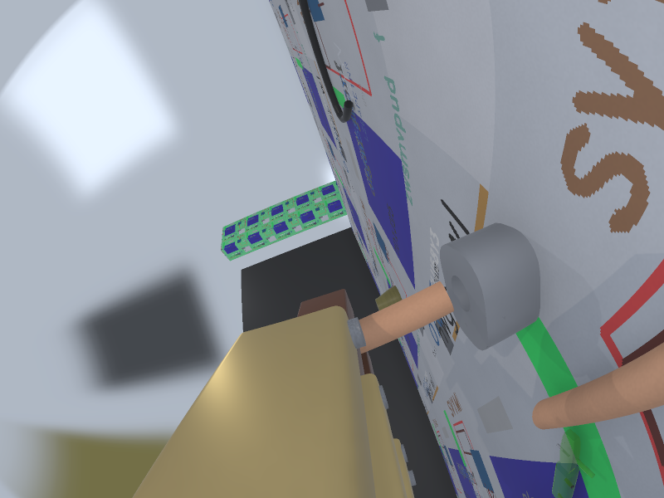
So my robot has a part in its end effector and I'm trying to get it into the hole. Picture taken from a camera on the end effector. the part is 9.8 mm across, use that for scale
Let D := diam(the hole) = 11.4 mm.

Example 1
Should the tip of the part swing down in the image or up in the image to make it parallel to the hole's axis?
down
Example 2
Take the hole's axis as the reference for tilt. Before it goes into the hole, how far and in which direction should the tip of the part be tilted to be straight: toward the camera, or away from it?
10° away from the camera
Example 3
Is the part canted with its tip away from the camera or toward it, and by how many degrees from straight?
Tip toward the camera, 10°
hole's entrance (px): (460, 293)
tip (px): (446, 296)
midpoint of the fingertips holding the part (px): (337, 334)
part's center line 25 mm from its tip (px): (370, 332)
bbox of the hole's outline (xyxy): [451, 275, 470, 311]
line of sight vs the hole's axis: 71°
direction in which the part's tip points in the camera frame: [0.87, -0.45, -0.20]
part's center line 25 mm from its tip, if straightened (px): (366, 328)
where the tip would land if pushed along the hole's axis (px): (458, 291)
